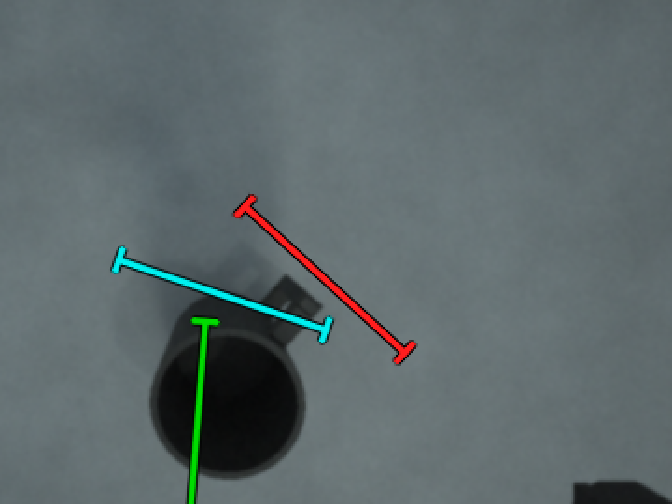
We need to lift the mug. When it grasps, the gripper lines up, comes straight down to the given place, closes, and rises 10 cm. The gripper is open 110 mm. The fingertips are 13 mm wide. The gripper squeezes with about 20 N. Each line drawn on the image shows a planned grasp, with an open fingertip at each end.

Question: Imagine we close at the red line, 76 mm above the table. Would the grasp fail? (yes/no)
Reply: yes
